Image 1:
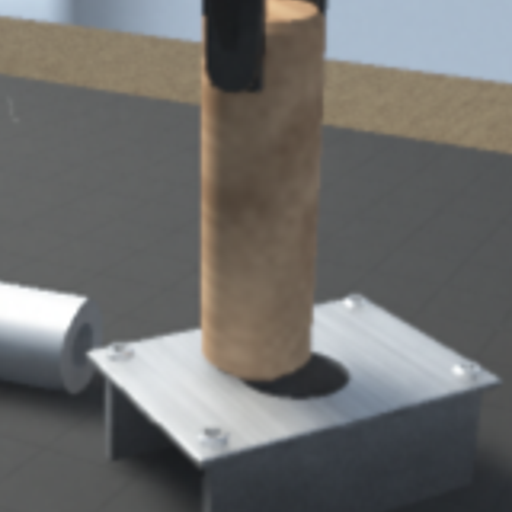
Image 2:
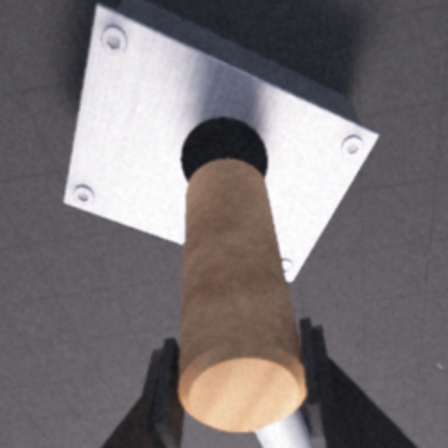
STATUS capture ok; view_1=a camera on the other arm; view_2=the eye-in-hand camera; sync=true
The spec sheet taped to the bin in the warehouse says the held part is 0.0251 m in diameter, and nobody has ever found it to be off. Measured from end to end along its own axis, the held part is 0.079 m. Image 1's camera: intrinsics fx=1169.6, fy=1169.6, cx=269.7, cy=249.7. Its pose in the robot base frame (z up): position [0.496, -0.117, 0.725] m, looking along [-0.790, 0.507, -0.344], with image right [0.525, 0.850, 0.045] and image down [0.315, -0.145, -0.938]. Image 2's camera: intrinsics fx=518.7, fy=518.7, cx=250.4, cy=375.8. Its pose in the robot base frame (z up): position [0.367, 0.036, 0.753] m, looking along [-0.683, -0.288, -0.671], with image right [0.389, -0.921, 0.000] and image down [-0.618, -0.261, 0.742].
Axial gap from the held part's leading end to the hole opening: 1.3 mm
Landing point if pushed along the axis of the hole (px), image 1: (256, 361)
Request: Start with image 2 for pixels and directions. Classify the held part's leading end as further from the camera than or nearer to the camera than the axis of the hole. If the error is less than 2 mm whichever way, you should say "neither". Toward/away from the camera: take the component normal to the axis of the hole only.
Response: Further
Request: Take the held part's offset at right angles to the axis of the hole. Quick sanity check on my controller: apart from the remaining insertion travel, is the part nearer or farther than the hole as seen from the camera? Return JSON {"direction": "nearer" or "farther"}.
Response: {"direction": "farther"}
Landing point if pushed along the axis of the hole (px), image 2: (227, 195)
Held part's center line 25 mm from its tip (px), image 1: (258, 256)
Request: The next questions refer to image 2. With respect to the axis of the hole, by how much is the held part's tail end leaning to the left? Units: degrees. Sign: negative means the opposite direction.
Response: -4
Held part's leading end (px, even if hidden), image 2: (227, 198)
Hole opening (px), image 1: (293, 373)
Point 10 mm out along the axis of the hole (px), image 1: (295, 332)
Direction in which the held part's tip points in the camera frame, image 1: [-0.03, 0.91, 0.42]
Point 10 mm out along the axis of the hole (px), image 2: (223, 180)
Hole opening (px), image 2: (224, 163)
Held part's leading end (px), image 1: (256, 356)
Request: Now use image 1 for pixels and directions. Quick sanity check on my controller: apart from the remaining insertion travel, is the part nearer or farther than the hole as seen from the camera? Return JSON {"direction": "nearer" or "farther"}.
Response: {"direction": "farther"}
